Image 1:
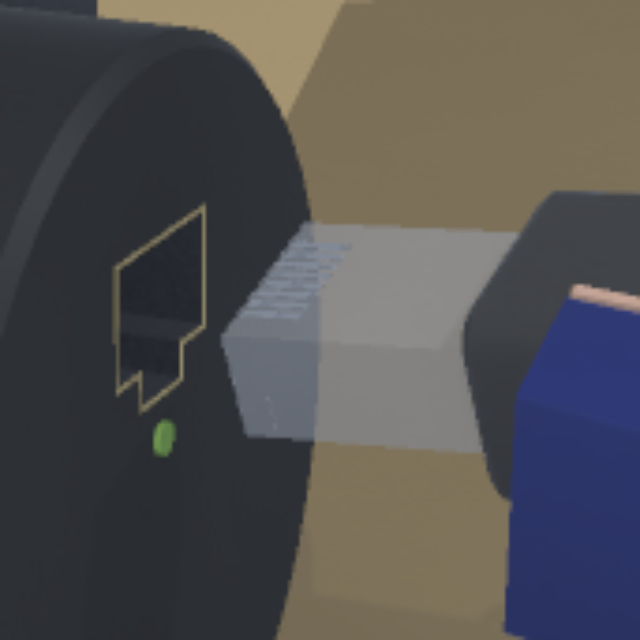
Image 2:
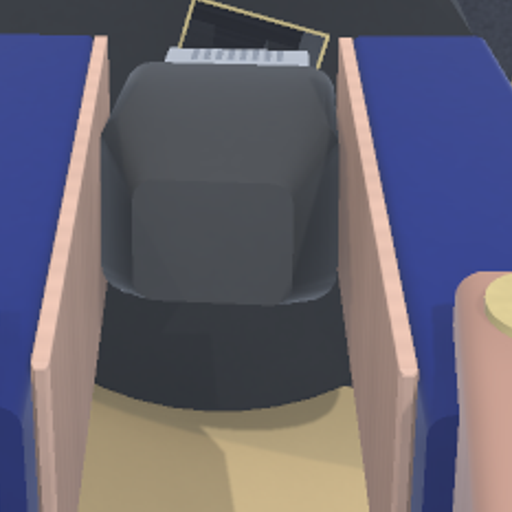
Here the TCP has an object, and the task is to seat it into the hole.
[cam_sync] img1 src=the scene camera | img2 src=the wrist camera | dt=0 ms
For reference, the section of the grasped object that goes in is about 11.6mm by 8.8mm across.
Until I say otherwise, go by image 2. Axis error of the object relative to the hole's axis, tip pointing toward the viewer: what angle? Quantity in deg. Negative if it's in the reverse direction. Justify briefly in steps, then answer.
Tip at (238, 87)
30 mm back along its center line: (217, 213)
If it were straight, that would be at (231, 267)
The difference has a component of 51.1 px toward the viewer
At about 14.47 px/mm, that's 51.1 / 14.47 = 3.5 mm
Its rear end leans asin(3.5 / 30) = 7° that way, so its tip points away from the viewer
So: -7
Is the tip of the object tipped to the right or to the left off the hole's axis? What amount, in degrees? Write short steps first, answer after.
Tip at (238, 87)
30 mm back along its center line: (217, 213)
If it were straight, that would be at (231, 267)
The difference has a component of 15.7 px to the left
At about 15.87 px/mm, that's 15.7 / 15.87 = 1.0 mm
Its rear end leans asin(1.0 / 30) = 2° that way, so its tip points to the right
So: right, 2°
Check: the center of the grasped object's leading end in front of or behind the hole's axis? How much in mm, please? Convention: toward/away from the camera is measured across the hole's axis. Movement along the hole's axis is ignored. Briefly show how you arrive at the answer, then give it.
Image 2: tip at (238, 87), hole at (249, 54)
Image 1: tip at (272, 327), hole at (161, 297)
Let g be the gap along the axis, d the offset away from image 2's camera, and s the offset to the right in image 2
s ≈ -0.9 mm
In image 2 it looks 2.8 mm out along the axis: 0.35 g + 0.94 d + 0.01 s = 2.8
In image 1 it looks 6.4 mm out along the axis: 0.92 g + 0.22 d + 0.31 s = 6.4
Solving: g = 7.2 mm, d = 0.3 mm
So: behind, 0.3 mm
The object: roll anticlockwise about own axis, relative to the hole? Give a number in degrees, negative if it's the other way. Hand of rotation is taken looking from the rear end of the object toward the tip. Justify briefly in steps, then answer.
Across its tip, its midline runs from (170, 85) to (307, 89)
Matched to the hole, that would run from (172, 66) to (304, 107)
So it's rolled about 16° anticlockwise
So: 16
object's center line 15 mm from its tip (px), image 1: (522, 343)
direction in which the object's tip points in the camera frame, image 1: [-0.86, -0.04, 0.51]
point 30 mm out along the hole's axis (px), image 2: (246, 210)
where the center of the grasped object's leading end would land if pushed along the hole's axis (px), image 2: (239, 56)
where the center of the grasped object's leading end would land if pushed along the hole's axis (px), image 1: (155, 310)
